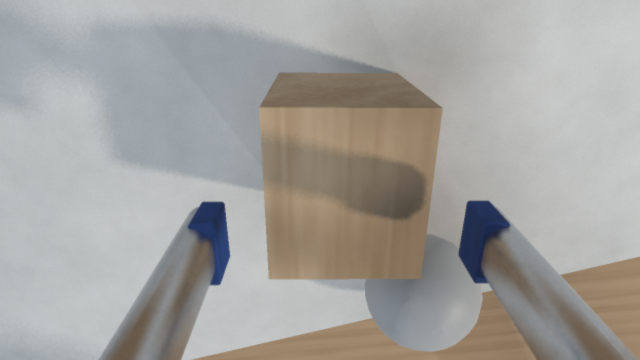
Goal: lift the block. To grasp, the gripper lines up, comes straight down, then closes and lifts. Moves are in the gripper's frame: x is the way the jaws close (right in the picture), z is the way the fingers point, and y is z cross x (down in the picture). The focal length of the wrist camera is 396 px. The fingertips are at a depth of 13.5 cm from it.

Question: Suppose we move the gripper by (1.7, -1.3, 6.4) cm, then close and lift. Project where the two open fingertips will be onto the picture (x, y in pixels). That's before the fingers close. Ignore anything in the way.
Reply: (289, 138) and (456, 138)

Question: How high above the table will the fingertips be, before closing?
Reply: 3.6 cm

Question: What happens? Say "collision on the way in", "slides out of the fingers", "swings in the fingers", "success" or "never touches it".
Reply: collision on the way in
